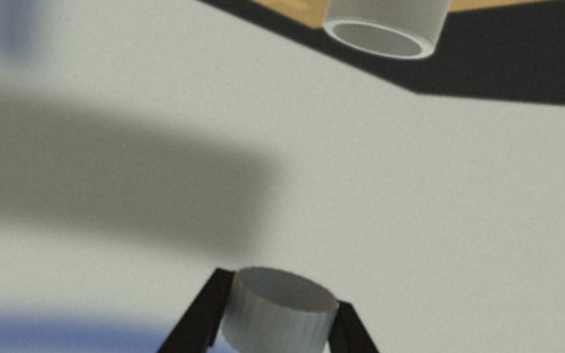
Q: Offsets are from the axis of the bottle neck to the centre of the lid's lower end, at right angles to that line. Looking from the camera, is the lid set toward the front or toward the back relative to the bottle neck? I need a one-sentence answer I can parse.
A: It is set toward the back.
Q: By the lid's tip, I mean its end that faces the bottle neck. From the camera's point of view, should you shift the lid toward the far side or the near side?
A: The near side
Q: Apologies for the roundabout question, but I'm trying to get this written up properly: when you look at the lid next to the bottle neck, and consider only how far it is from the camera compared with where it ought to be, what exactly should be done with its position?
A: Move it closer to the camera
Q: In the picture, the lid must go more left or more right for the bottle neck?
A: More right
